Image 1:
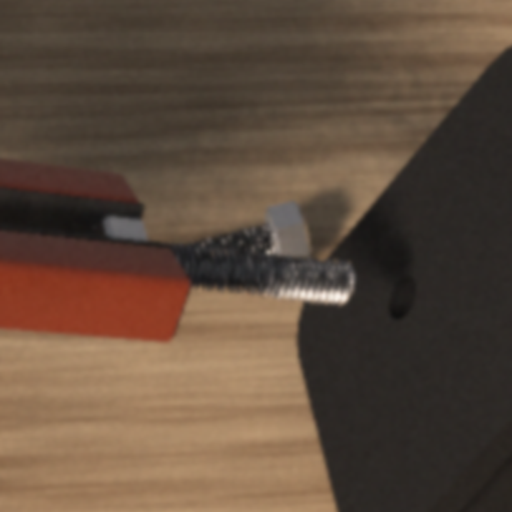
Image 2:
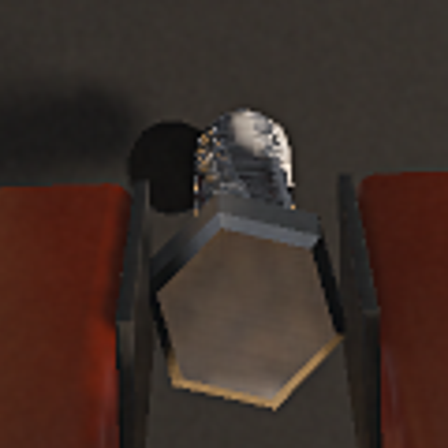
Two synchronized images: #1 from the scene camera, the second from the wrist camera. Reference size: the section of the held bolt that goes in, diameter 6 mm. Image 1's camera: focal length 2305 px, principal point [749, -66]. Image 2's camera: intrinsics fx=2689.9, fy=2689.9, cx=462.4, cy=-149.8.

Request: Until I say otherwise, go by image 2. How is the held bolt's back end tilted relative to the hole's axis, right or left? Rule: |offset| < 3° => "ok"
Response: ok
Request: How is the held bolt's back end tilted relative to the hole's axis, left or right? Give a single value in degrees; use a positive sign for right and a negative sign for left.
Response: 1
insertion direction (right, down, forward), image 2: [-0.06, 0.08, 0.99]
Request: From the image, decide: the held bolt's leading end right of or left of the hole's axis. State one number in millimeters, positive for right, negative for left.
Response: 5
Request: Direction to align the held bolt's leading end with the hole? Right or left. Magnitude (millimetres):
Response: 5 mm left
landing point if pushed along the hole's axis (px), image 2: [245, 147]
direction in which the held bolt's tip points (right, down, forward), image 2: [-0.09, -0.12, 0.99]
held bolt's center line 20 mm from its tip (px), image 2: [244, 234]
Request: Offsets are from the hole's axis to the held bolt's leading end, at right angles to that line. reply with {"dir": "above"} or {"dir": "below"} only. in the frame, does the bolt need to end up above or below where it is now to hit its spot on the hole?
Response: {"dir": "below"}
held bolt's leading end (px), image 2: [242, 153]
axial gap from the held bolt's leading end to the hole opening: 13 mm
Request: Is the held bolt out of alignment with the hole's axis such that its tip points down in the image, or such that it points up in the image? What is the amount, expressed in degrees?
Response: 12° up
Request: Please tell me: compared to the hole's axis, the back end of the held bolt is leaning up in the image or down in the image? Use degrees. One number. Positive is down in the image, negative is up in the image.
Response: 12
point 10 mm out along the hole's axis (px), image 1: [345, 278]
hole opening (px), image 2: [171, 167]
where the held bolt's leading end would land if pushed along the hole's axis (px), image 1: [420, 308]
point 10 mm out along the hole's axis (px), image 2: [164, 172]
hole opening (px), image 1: [402, 297]
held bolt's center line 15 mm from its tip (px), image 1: [243, 272]
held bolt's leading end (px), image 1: [344, 283]
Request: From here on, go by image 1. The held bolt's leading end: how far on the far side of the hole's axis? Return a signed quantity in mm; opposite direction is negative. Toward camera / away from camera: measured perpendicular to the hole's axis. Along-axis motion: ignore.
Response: -5
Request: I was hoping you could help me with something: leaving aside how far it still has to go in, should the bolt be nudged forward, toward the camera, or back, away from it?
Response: back
